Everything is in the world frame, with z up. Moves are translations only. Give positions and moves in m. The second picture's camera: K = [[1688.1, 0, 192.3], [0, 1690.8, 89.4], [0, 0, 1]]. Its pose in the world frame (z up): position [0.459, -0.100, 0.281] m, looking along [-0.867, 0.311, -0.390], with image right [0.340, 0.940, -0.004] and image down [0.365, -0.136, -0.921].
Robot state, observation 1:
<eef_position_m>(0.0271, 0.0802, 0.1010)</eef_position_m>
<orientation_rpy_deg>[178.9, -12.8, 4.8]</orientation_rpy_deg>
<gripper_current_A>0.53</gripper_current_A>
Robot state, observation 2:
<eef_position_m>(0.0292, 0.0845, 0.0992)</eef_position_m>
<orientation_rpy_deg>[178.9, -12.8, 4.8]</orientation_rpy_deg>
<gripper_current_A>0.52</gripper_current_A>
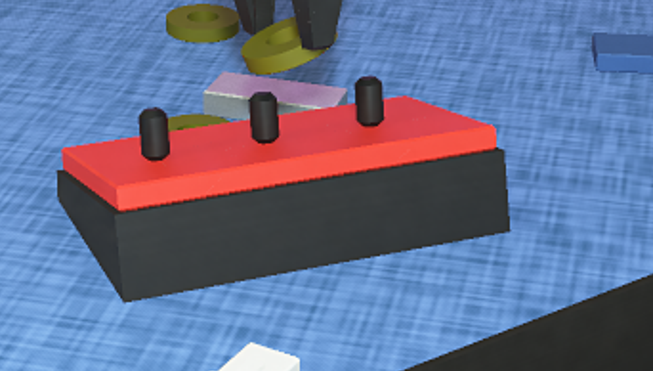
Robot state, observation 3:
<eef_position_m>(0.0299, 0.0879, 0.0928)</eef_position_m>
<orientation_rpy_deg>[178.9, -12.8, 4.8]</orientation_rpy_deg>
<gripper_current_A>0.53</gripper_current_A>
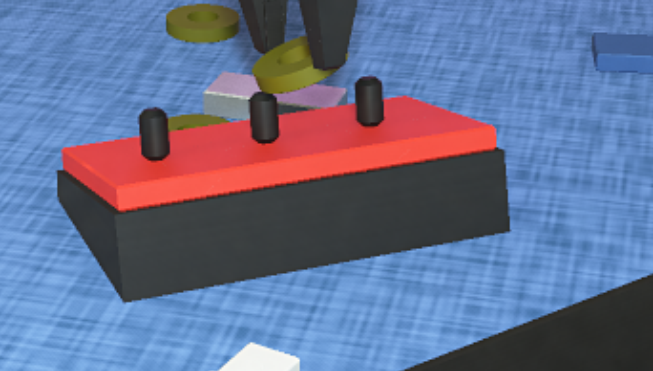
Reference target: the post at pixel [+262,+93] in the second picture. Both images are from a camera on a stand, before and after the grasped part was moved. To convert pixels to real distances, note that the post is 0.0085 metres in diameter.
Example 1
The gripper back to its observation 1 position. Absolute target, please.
(0.0271, 0.0802, 0.1010)
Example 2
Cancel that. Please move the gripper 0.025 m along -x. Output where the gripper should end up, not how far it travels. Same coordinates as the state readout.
(0.0049, 0.0879, 0.0928)
